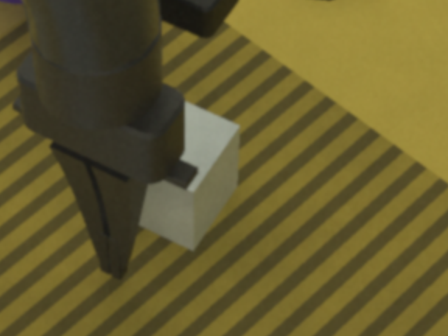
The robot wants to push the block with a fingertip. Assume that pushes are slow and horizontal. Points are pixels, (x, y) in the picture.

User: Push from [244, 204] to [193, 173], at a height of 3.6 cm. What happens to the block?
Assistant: It slides along with almost no turn.
